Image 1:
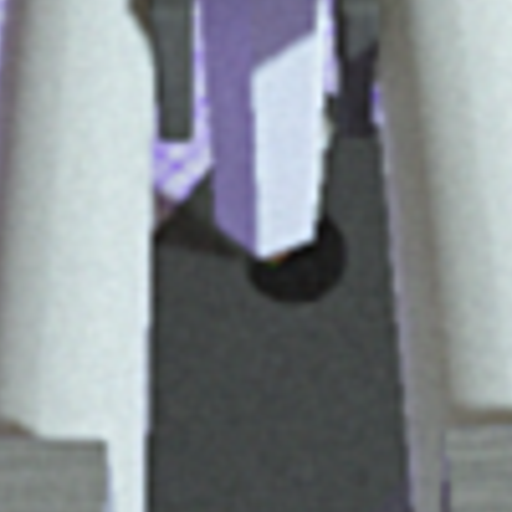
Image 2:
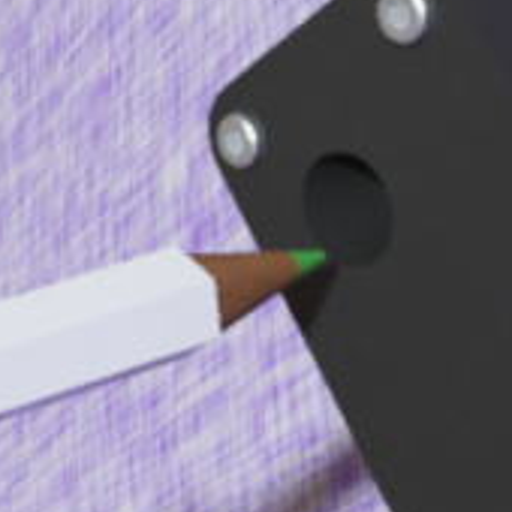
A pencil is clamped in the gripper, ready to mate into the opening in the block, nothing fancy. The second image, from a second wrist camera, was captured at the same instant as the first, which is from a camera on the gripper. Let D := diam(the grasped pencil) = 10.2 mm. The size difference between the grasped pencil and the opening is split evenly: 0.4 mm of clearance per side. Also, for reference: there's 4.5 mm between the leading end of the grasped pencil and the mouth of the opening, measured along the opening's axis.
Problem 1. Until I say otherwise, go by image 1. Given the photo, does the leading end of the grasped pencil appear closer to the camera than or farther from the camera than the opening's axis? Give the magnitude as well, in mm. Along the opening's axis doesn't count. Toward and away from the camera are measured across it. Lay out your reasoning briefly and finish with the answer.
Image 1: leading end at [269, 260], opening at [294, 254]
Image 2: leading end at [321, 256], opening at [346, 209]
Let g be the gap along the axis, d the offset away from image 1's camera, and s the offset to the right in image 1
s ≈ -2.6 mm
In image 1 it looks -0.6 mm out along the axis: 0.31 g + 0.95 d + 0.02 s = -0.6
In image 2 it looks 3.3 mm out along the axis: 0.73 g + 0.52 d - 0.44 s = 3.3
Solving: g = 4.4 mm, d = -2.0 mm
Answer: closer, 2.0 mm
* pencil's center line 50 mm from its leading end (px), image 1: [264, 66]
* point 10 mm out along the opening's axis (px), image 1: [294, 222]
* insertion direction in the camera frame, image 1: [0.00, 0.51, 0.86]
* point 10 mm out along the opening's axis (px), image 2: [264, 236]
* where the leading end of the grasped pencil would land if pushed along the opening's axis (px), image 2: [357, 244]
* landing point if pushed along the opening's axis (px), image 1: [269, 273]
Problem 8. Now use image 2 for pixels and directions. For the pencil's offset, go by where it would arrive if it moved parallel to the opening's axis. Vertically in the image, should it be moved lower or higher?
Higher
